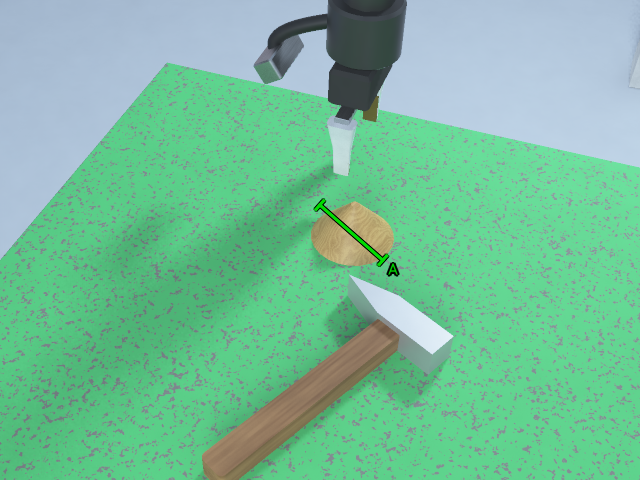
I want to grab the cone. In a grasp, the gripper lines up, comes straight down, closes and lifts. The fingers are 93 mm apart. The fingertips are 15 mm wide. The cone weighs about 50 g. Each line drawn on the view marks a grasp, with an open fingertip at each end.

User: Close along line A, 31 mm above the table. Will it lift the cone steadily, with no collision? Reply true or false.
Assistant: false
